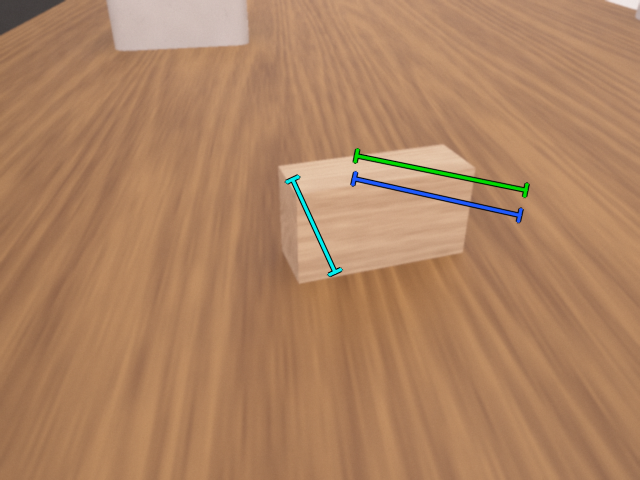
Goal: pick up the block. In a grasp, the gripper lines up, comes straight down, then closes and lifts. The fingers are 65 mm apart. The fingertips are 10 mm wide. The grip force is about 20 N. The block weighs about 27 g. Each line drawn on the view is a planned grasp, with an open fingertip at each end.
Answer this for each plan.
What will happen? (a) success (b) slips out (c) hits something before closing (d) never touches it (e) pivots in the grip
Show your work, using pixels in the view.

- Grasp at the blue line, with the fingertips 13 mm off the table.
Open fingertips: (354, 178) and (519, 215)
Way in: clear.
The fingers overlap it by 20 mm from their tips.
They meet a corner or a slope.
That's too steep for friction to hold.
Answer: b
